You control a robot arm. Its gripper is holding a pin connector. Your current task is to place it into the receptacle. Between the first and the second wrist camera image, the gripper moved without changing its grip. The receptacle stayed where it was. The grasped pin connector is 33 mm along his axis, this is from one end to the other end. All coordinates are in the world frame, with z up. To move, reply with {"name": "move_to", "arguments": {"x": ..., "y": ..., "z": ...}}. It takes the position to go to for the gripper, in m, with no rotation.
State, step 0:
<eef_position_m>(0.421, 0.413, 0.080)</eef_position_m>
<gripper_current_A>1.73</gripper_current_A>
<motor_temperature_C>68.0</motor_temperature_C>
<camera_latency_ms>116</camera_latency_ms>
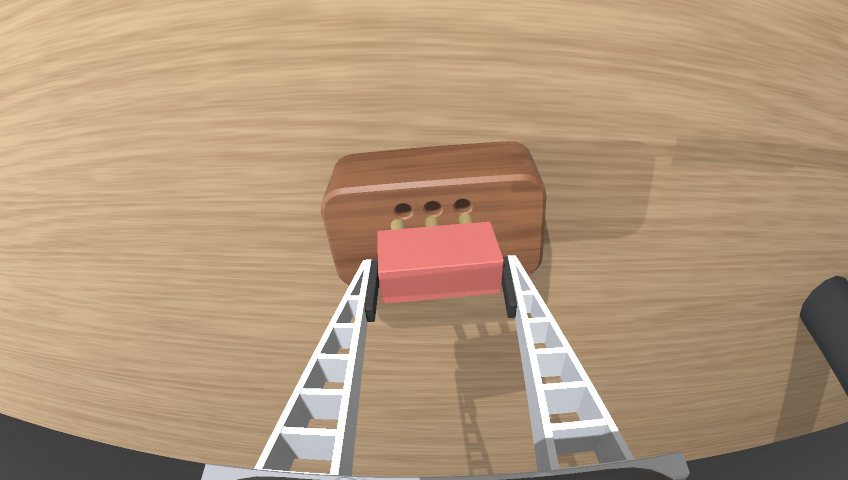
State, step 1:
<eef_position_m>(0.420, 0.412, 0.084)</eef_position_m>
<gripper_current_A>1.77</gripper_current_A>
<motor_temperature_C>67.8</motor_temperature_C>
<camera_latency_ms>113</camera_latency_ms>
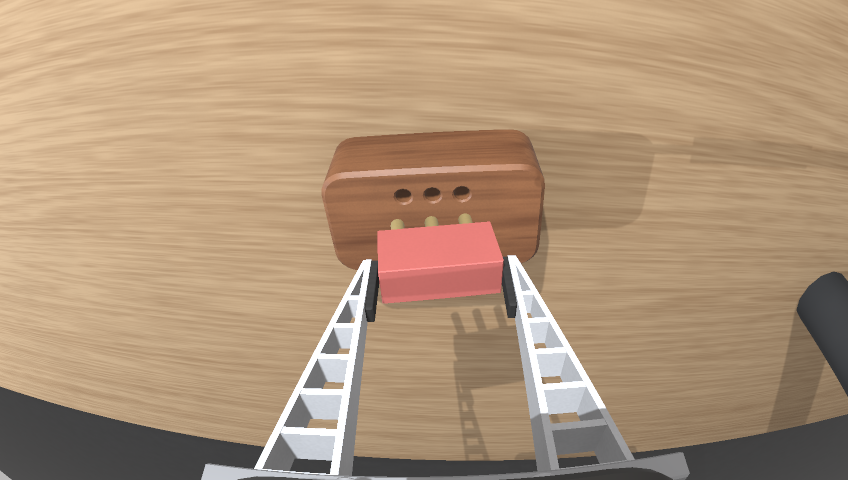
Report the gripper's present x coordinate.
0.420
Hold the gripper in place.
{"name": "move_to", "arguments": {"x": 0.420, "y": 0.412, "z": 0.084}}
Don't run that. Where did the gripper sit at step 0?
(0.421, 0.413, 0.080)
